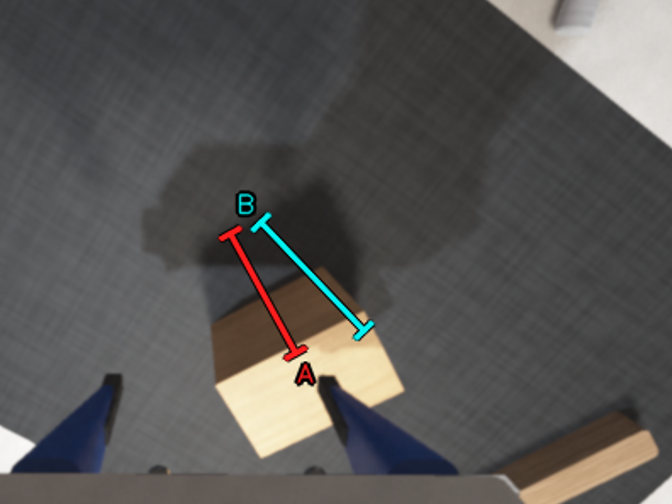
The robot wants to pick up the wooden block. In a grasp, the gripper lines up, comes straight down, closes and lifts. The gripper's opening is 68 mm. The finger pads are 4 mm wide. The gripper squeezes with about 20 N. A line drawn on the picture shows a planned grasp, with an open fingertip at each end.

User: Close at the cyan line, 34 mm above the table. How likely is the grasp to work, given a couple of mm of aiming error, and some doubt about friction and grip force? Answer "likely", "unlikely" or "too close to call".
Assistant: unlikely
